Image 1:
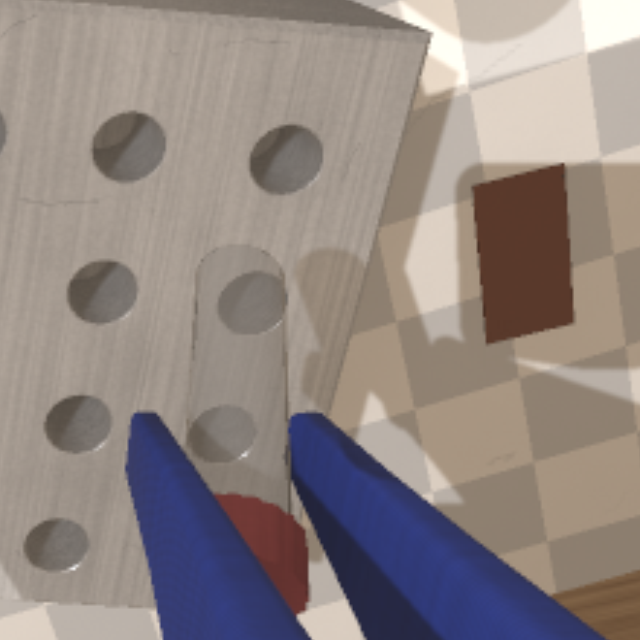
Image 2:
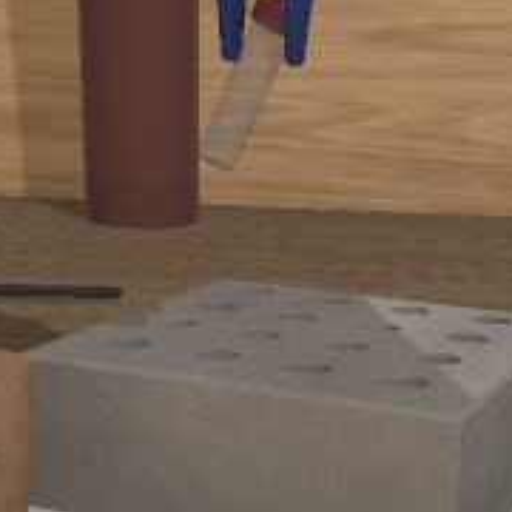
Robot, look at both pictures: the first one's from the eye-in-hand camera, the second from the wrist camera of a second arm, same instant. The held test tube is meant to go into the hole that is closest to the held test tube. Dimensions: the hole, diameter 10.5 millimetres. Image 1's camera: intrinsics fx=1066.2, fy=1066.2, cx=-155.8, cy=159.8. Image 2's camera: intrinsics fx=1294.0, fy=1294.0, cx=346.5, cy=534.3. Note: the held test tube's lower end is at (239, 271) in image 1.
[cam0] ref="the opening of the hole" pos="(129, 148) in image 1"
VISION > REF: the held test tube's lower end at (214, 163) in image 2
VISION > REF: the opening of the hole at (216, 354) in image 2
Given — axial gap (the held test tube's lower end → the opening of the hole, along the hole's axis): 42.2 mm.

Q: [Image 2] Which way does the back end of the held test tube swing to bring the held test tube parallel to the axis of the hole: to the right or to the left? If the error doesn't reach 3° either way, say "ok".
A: left
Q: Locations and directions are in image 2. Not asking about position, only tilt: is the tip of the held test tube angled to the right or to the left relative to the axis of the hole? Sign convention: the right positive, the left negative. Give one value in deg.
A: -24
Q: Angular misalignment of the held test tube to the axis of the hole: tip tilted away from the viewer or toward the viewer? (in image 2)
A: toward
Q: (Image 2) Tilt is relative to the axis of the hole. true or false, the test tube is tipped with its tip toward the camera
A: true
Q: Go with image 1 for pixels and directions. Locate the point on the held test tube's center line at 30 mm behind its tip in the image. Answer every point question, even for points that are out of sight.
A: (235, 520)
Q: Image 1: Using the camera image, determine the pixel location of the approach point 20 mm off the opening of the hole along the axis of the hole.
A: (171, 198)
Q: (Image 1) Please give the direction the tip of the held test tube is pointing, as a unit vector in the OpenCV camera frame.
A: [0.28, -0.62, 0.73]
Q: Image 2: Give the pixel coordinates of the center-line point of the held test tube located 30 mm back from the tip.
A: (271, 31)
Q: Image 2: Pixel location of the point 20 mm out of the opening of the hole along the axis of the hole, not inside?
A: (216, 266)
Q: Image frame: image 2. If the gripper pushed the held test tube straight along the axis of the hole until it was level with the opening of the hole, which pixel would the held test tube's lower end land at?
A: (214, 354)
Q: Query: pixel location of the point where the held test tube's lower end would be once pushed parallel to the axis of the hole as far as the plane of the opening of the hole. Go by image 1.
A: (132, 145)
